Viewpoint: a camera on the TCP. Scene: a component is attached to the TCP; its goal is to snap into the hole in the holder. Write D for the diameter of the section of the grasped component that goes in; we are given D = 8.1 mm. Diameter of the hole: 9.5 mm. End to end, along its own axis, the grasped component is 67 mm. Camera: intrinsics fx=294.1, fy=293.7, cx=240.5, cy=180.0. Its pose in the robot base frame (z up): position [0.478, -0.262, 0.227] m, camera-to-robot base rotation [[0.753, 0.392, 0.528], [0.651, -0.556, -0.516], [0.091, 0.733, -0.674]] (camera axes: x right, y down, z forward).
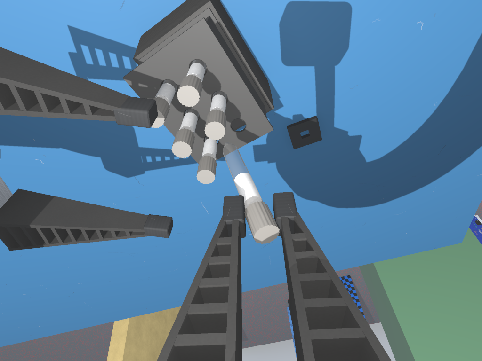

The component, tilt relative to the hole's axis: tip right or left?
Left
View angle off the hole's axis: 28.3 degrees

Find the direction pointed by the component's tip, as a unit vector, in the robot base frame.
[-0.03, -0.23, -0.97]

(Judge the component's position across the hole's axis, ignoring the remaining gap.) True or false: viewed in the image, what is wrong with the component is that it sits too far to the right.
False

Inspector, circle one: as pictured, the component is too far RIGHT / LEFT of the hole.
Left
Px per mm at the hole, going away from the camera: 1.4

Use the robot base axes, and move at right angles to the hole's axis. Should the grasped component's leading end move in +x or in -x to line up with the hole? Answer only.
+x
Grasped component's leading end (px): (227, 143)
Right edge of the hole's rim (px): (245, 126)
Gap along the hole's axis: 26 mm
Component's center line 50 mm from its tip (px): (253, 204)
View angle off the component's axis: 33.0 degrees

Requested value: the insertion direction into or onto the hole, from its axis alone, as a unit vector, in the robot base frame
[0.17, -0.05, -0.98]

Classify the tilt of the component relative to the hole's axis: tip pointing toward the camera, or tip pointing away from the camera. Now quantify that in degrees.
Away, 1.4 degrees
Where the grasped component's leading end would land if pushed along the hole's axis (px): (228, 121)
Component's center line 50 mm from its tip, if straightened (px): (222, 207)

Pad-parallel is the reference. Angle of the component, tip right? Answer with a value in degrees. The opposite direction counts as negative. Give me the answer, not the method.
-14.9
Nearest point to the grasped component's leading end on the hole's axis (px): (237, 148)

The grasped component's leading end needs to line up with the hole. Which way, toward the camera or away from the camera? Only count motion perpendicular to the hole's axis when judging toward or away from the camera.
Away

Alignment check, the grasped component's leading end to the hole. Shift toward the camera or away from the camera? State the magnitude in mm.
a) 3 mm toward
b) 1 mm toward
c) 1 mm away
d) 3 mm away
d
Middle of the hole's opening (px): (238, 125)

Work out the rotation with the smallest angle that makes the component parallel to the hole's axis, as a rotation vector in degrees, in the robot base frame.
[10, -11, 2]
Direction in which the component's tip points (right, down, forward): [-0.26, -0.60, 0.76]

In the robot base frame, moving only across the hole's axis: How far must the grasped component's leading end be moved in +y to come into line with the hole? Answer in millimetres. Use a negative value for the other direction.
1
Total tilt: 14.9 degrees
